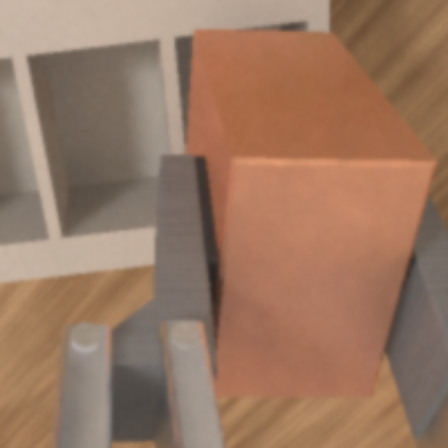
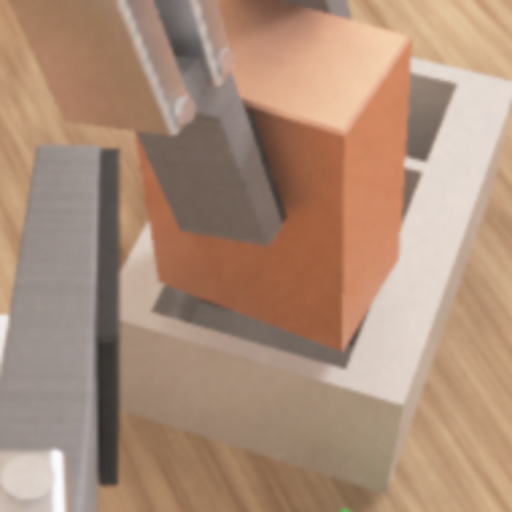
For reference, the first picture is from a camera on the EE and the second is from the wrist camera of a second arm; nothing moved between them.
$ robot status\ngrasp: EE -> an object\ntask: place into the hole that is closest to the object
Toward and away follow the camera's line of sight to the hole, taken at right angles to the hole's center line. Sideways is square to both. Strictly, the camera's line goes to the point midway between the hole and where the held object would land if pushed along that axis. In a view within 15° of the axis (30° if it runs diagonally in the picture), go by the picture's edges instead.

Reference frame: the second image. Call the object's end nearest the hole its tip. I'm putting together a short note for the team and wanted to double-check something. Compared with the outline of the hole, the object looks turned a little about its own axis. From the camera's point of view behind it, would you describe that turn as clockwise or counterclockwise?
Clockwise

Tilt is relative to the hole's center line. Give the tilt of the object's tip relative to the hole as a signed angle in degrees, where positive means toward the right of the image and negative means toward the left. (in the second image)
+3°

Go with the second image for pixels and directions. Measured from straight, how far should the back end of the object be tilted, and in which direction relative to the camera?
2°, toward the camera

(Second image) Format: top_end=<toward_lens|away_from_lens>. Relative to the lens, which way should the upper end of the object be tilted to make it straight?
top_end=toward_lens

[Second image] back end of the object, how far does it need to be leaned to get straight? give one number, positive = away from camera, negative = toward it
-2°

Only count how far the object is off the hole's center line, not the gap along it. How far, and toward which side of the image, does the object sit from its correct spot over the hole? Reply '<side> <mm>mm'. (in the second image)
right 2.3mm

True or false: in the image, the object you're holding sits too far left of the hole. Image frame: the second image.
False
